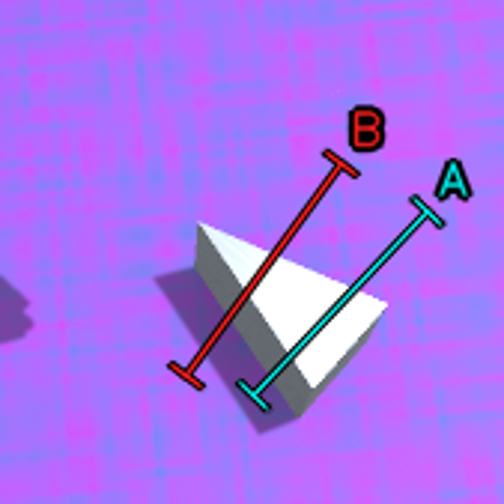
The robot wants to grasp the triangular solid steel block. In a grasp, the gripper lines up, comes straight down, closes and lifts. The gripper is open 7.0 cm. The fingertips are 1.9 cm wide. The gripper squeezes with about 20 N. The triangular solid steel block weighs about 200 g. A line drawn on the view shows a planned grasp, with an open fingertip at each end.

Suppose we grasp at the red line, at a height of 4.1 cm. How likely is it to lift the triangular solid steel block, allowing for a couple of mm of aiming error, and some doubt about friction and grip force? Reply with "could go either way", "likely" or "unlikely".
unlikely
